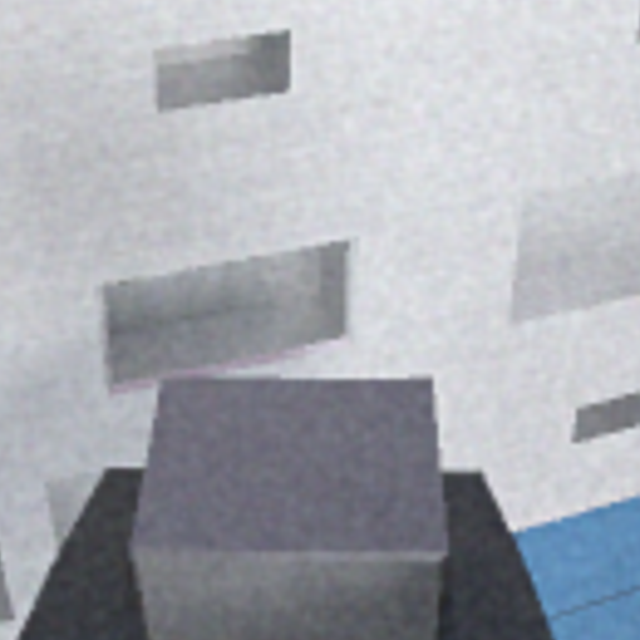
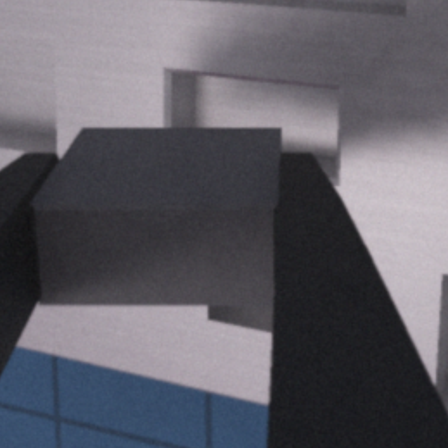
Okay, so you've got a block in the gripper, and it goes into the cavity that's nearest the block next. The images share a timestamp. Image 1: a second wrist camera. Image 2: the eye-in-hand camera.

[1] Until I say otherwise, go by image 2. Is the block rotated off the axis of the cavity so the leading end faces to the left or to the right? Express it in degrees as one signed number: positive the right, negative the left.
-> -20
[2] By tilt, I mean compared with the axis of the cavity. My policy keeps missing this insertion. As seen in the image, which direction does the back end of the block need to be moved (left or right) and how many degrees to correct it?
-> Left, 20 degrees
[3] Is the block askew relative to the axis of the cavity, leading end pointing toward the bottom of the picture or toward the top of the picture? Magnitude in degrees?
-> up, 4°
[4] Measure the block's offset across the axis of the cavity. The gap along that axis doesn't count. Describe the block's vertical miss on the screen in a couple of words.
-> Too far down
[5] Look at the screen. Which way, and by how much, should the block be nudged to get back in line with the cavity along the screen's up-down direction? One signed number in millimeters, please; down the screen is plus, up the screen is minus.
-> -1 mm
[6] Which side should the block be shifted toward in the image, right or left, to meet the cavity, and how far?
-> Right, 2 mm
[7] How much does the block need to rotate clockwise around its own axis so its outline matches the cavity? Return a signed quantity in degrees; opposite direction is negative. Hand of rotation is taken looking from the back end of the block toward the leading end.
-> 1
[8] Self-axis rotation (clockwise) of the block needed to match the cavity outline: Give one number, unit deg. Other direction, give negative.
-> 1
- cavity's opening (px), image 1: (232, 317)
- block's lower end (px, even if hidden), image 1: (298, 423)
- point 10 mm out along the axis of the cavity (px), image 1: (252, 362)
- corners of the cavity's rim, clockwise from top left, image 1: (104, 291), (351, 244), (348, 341), (115, 389)
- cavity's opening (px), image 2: (249, 125)
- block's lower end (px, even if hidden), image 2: (183, 169)
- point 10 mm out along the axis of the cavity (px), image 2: (228, 139)
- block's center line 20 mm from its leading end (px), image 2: (167, 222)
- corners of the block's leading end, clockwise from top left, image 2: (87, 130), (277, 130), (277, 207), (92, 207)
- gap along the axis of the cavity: 0.024 m
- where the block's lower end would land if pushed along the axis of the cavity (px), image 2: (241, 130)
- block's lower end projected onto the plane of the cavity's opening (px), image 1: (242, 308)
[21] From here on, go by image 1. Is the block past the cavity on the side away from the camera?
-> No
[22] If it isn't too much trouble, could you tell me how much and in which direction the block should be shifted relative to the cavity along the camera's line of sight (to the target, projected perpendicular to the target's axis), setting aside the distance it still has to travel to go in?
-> 1 mm away from the camera
